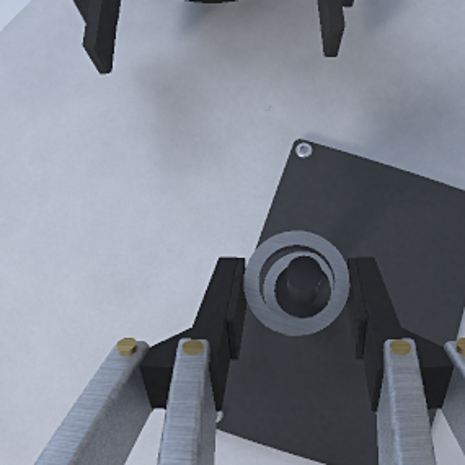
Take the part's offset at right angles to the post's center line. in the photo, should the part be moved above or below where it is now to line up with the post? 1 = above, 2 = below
1
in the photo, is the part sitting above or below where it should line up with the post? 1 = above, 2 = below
2
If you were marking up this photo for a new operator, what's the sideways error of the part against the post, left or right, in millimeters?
Left, 2 mm
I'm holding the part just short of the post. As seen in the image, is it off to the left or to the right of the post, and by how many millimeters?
To the left, 2 mm
